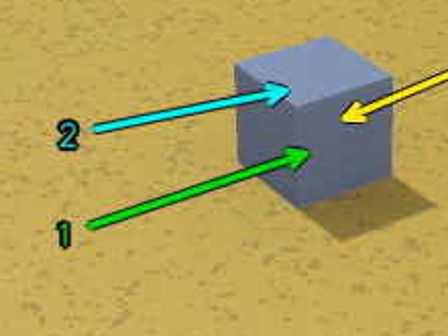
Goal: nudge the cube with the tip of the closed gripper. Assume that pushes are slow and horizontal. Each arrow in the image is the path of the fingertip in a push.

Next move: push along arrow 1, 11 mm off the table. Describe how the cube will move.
It slides, and turns counterclockwise by about 20° (seen from above).
